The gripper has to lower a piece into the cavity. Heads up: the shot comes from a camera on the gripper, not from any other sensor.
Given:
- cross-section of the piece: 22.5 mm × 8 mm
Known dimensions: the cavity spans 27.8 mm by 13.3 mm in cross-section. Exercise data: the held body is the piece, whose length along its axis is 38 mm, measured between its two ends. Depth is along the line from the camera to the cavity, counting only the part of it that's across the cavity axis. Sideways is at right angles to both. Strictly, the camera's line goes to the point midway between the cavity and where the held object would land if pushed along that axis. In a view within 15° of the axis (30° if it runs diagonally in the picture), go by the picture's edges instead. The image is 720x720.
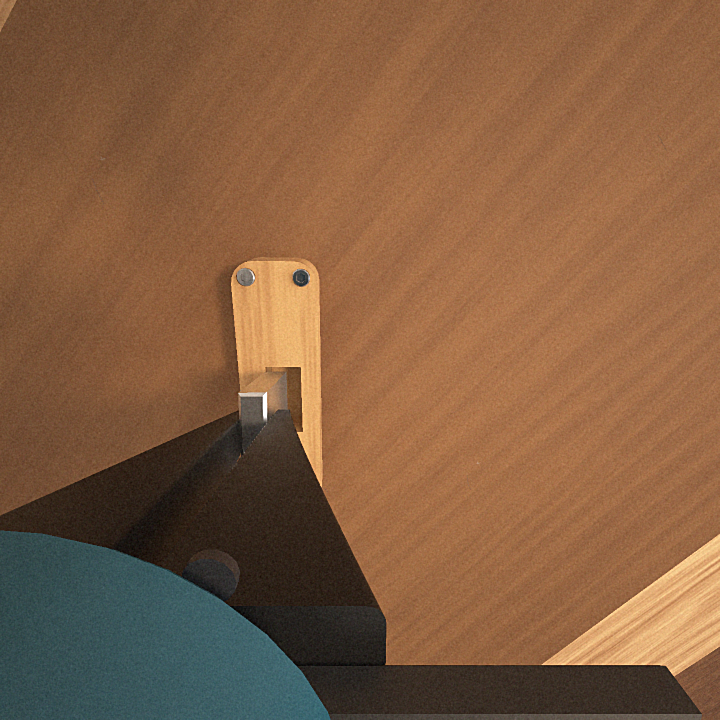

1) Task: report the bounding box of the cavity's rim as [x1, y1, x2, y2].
[265, 366, 302, 432]
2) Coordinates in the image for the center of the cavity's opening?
x=284, y=400
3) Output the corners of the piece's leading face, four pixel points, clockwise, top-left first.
x=267, y=373, x=284, y=373, x=286, y=427, x=269, y=427
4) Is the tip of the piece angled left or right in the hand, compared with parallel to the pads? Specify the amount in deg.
1.4 degrees left
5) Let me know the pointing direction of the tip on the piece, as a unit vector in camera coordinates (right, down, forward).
[-0.02, -0.13, 0.99]
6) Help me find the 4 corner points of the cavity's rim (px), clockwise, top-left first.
x=265, y=366, x=300, y=366, x=302, y=432, x=269, y=432
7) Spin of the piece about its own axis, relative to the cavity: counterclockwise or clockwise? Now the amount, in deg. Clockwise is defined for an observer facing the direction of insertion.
0.7 degrees counterclockwise
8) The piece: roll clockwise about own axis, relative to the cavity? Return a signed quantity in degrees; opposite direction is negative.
-0.7
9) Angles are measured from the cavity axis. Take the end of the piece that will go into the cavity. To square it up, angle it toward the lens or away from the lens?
Toward the lens
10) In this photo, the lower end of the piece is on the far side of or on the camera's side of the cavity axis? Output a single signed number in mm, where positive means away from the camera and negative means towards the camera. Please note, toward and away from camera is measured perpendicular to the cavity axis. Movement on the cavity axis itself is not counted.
-0.8
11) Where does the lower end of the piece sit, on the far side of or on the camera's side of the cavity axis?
Camera's side
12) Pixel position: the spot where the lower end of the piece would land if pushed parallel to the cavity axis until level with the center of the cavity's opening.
x=278, y=396
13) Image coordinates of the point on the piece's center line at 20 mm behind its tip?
x=266, y=414
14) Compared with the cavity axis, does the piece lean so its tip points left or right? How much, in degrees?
4.9 degrees right
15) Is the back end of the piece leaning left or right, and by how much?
Left, 4.9°
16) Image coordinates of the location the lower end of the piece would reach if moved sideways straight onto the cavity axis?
x=283, y=404
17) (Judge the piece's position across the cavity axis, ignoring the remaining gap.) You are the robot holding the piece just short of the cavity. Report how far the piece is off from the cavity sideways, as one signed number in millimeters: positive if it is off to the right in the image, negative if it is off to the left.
-2.7 mm
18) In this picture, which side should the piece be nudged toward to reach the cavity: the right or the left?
It should be nudged toward the right.
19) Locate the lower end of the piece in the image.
x=277, y=400
